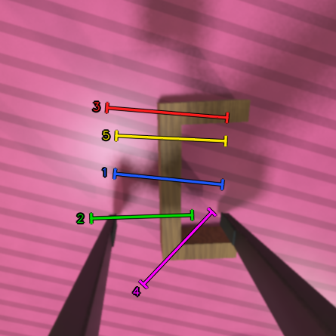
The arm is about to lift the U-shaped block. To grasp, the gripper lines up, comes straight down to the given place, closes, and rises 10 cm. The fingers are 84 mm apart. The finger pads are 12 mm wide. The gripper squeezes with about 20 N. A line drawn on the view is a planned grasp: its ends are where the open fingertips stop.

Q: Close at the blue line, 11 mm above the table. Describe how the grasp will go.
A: It's held firmly, and lifts cleanly.
